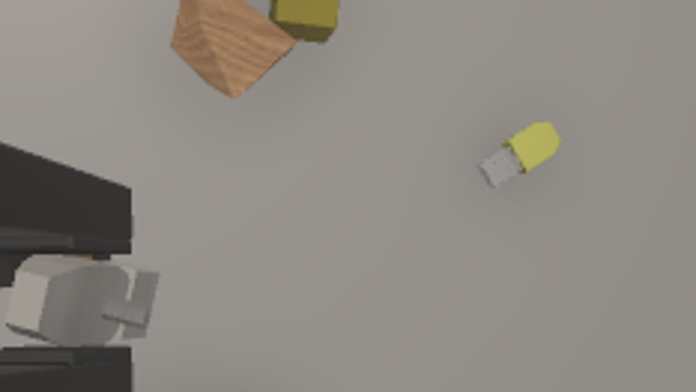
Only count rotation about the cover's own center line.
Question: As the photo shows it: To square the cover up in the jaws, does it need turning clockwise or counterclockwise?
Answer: counterclockwise

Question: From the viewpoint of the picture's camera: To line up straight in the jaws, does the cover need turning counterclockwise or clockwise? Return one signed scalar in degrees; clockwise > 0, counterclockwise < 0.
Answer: -14
